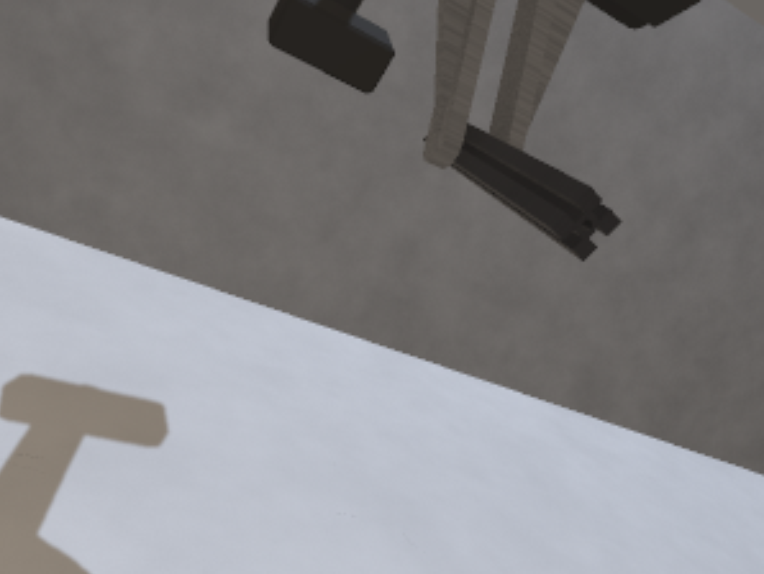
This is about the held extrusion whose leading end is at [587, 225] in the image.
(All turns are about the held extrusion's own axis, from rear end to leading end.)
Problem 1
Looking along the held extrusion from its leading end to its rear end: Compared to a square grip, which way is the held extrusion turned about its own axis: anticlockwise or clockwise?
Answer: clockwise

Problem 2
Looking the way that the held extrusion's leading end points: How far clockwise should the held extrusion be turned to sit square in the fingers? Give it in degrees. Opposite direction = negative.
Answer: 19

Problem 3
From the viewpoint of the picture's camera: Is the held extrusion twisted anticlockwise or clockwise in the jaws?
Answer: clockwise
